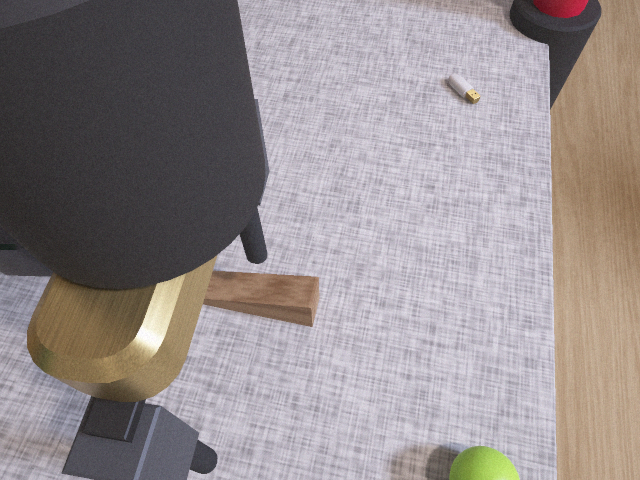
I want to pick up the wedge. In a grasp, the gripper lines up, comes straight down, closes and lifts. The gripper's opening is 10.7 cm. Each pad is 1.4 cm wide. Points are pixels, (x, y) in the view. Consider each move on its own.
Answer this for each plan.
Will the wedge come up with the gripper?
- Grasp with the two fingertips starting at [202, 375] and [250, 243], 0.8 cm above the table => Yes.
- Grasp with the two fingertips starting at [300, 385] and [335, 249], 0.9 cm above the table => No.
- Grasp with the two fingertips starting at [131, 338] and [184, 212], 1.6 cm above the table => No.
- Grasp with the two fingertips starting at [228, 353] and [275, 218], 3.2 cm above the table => No.
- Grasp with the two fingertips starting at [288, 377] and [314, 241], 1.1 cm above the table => Yes.
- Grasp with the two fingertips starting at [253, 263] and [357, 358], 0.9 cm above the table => No.
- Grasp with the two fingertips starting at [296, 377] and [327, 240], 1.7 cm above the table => Yes.
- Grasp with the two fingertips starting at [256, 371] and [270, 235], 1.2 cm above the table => Yes.
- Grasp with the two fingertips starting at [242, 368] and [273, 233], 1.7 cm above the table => Yes.
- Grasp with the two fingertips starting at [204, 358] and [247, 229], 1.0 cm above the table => Yes.
